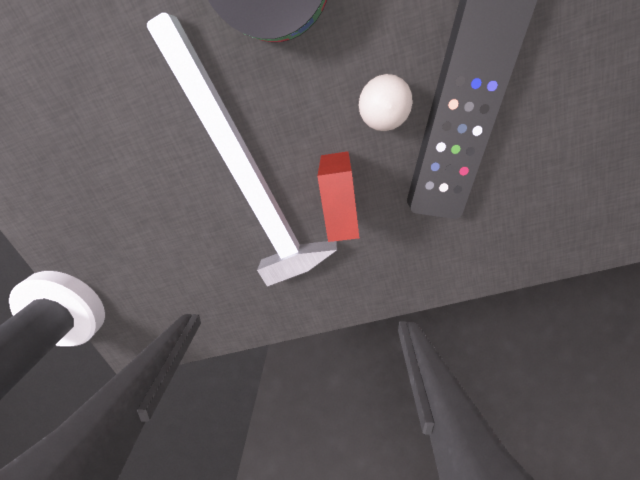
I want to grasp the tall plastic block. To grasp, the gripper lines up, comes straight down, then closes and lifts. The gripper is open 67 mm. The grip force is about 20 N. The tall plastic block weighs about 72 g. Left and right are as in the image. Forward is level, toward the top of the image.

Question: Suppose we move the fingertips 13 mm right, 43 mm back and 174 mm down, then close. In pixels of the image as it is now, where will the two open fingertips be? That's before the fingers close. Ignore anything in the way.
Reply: (296, 225) and (374, 227)

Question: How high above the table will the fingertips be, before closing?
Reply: 33 mm

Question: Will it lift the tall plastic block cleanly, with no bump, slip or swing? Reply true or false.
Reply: false

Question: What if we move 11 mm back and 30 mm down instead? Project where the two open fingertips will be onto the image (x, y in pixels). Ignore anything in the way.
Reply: (229, 292) and (384, 297)

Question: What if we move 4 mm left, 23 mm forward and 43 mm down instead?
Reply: (219, 209) and (377, 213)

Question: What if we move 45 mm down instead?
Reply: (235, 254) and (381, 258)

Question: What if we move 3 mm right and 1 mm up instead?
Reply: (207, 320) and (406, 328)
